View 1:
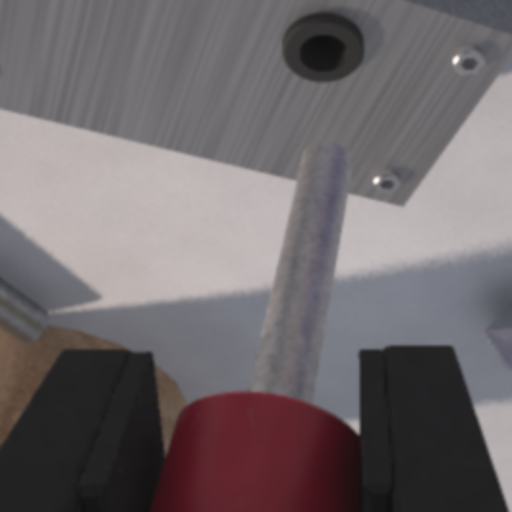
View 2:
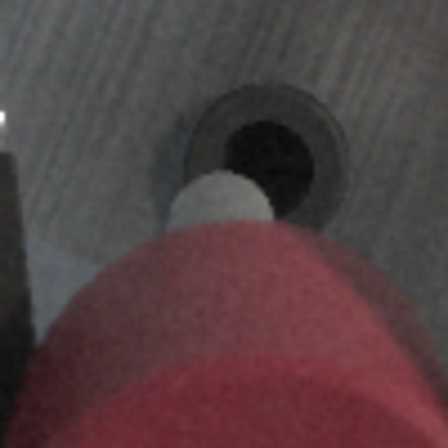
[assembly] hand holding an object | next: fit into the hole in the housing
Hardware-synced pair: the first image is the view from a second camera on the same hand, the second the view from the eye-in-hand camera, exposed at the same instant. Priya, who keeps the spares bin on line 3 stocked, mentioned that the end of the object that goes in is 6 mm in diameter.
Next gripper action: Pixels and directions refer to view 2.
Tilt the object's back end 10 degrees to the left, pivoting on its tip. Move the object 0.7 mm toward the bottom of the picture. Then slide it straight in.
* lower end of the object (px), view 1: (328, 159)
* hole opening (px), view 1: (323, 53)
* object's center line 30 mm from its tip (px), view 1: (279, 400)
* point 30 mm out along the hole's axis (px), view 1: (328, 238)
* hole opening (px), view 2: (265, 170)
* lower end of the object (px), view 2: (220, 226)
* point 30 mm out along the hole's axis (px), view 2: (188, 299)
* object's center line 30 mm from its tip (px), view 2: (233, 408)
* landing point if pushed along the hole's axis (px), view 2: (261, 159)
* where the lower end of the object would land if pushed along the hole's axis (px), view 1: (325, 57)

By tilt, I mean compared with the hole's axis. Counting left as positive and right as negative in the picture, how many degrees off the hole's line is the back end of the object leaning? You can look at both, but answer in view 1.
10°

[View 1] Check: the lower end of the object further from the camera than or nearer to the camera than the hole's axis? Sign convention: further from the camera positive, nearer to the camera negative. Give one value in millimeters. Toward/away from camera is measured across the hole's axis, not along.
0.7

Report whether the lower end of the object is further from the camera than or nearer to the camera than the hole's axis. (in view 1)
further
